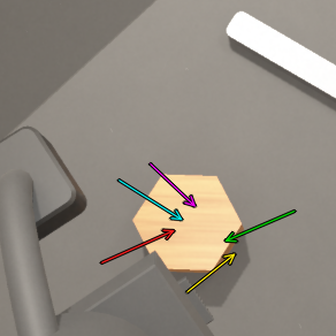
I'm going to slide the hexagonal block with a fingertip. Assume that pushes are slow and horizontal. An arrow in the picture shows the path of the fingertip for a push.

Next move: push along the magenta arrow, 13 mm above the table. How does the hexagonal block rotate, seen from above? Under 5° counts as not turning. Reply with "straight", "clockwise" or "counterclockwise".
clockwise
